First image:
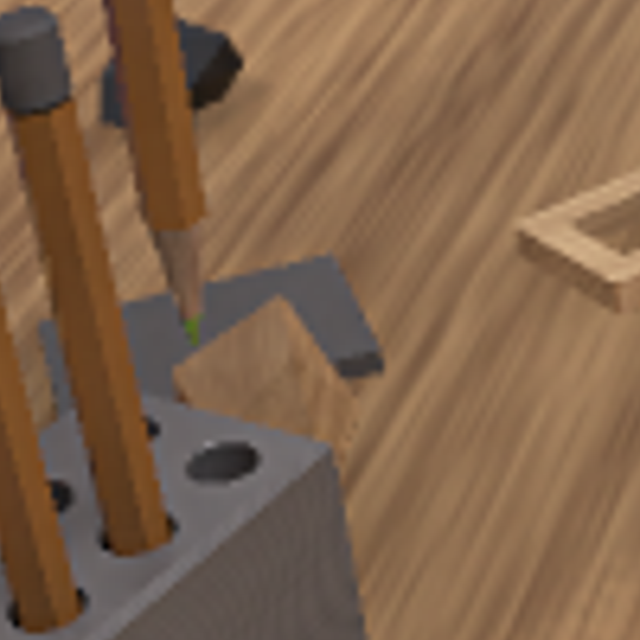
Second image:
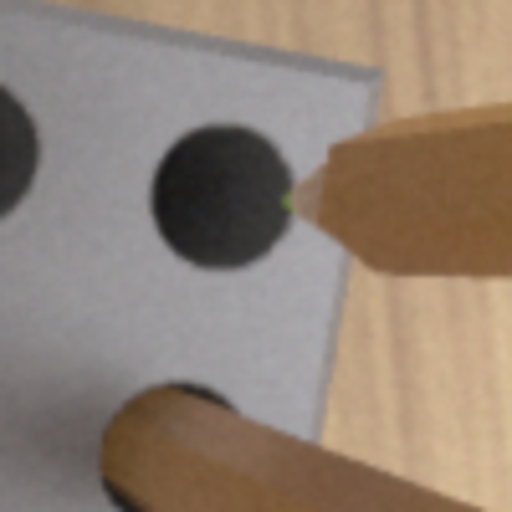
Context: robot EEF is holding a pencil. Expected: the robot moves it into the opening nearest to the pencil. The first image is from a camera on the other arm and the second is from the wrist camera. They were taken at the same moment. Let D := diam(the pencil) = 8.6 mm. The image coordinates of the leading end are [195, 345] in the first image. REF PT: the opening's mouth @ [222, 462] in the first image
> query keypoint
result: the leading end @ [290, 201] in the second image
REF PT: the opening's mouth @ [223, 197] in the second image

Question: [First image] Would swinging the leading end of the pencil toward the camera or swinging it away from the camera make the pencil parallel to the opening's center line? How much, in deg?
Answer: Away, 1°

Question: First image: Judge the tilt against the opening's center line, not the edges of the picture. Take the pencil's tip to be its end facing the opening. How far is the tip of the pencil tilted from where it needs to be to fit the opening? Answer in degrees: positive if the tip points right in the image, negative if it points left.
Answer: -2°

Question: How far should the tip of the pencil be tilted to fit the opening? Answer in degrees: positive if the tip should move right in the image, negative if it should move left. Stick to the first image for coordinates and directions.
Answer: +2°
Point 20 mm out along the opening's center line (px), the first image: [195, 332]
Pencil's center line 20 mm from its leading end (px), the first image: [172, 206]
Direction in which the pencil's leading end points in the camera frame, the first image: [0.14, 0.88, 0.46]
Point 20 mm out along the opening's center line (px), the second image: [305, 202]
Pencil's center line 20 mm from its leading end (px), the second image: [398, 195]
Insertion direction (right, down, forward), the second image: [-0.39, 0.06, 0.92]
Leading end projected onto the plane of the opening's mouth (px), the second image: [218, 197]
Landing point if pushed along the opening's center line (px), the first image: [219, 461]
